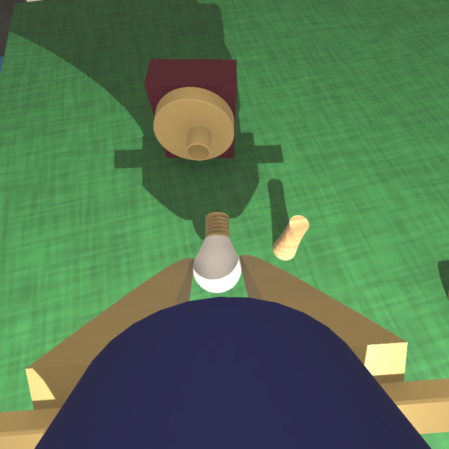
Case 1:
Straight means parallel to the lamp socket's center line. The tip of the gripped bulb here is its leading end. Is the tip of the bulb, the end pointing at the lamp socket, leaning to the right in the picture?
No
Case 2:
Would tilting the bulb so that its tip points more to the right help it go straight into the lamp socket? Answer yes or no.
yes
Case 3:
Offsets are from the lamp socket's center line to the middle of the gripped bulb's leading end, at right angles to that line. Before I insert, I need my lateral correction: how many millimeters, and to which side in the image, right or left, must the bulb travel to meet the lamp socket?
17 mm, left
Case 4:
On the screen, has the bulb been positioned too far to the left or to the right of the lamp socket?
It has been positioned too far to the right.
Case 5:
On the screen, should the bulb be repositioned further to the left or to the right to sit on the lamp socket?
It should be repositioned further to the left.
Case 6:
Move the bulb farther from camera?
Yes
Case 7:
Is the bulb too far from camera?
No
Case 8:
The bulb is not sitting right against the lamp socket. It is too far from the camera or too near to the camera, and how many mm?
Too near to the camera, by 7 mm.
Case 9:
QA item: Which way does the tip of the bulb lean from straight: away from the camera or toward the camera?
The tip leans 2.1° toward the camera.
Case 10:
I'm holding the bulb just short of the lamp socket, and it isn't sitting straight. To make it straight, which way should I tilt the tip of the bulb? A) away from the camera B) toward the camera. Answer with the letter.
A
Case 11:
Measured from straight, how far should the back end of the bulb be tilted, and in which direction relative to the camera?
2.1°, toward the camera
